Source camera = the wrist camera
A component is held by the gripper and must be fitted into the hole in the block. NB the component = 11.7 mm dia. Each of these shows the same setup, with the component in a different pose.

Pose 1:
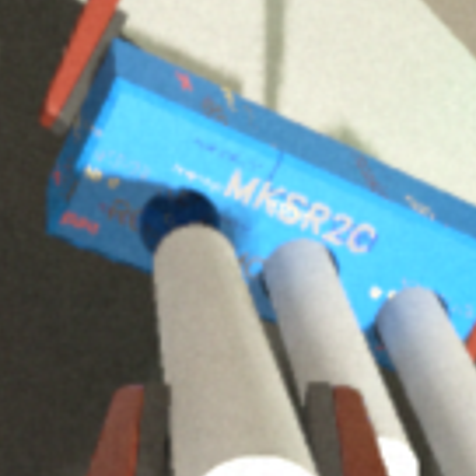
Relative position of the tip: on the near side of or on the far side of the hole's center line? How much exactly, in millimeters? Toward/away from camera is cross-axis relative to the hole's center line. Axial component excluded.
7 mm to the near side
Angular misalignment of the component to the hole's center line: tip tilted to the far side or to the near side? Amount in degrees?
12 deg to the far side
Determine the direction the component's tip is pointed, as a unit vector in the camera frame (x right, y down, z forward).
[-0.08, -0.36, 0.93]

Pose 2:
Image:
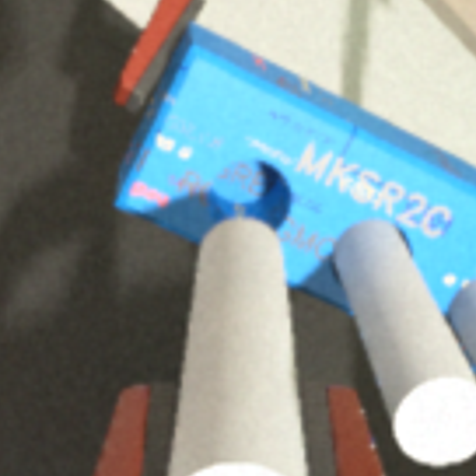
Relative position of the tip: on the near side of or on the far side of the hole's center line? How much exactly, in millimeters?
1 mm to the near side
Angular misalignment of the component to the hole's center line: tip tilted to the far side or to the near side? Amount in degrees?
5 deg to the far side
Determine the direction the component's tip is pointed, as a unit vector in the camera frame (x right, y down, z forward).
[0.02, -0.38, 0.93]

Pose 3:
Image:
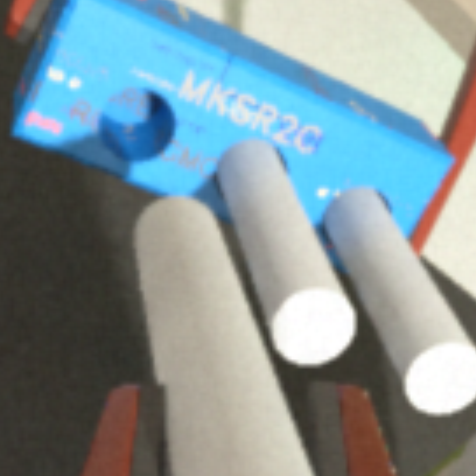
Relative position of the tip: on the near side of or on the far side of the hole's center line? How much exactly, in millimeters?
1 mm to the near side
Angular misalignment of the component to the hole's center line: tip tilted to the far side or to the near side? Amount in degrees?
7 deg to the far side
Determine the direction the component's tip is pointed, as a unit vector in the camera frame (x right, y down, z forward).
[-0.12, -0.43, 0.90]

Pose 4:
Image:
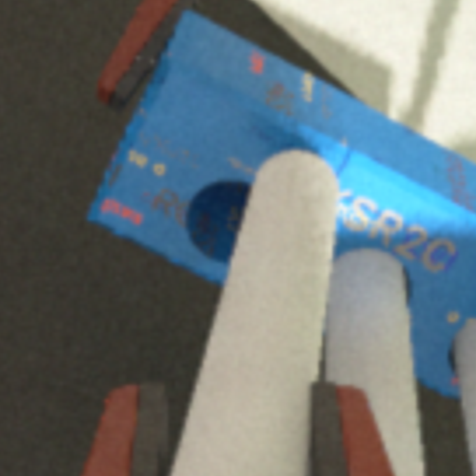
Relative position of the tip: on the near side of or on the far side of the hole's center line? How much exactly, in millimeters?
10 mm to the near side
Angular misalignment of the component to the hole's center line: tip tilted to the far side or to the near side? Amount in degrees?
0 deg
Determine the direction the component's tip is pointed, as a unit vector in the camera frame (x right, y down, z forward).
[0.13, -0.53, 0.83]

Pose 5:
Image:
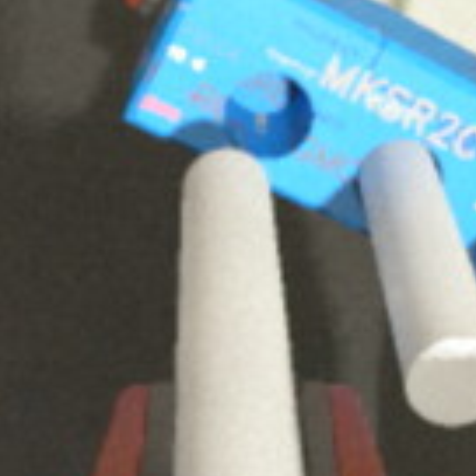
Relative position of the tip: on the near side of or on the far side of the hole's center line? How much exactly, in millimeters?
2 mm to the far side
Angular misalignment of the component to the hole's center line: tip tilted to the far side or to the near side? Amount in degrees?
1 deg to the far side
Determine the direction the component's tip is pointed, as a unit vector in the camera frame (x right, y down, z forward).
[-0.01, -0.54, 0.84]

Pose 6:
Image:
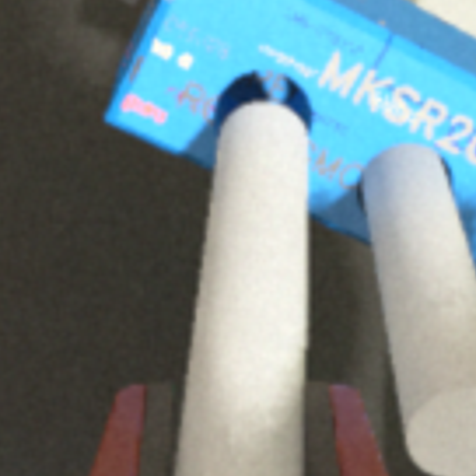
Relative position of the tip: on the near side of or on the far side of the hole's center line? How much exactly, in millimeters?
1 mm to the far side
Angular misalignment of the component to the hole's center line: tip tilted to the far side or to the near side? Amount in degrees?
5 deg to the near side
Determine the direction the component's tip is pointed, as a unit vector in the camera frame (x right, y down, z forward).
[0.06, -0.64, 0.76]

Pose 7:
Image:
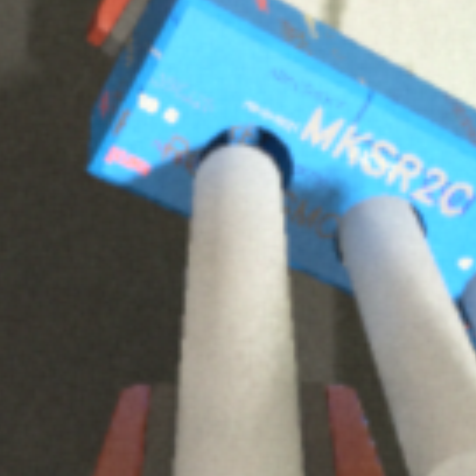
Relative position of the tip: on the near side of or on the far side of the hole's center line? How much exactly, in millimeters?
0 mm
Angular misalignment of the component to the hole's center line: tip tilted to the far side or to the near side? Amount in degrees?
3 deg to the far side
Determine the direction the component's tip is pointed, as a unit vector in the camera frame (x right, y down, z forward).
[0.01, -0.55, 0.84]

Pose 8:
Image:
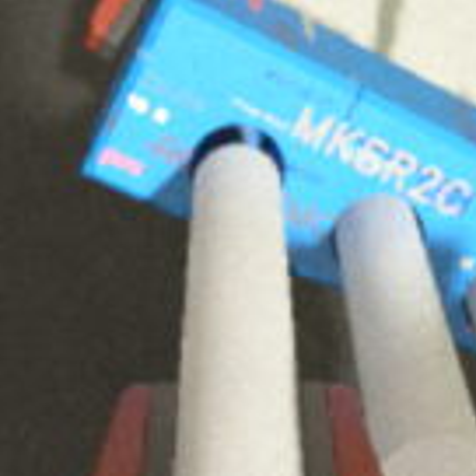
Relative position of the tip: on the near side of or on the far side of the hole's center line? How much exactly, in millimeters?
0 mm
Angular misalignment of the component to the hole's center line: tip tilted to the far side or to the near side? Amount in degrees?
0 deg
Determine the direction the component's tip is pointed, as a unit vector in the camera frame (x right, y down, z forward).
[0.01, -0.55, 0.84]
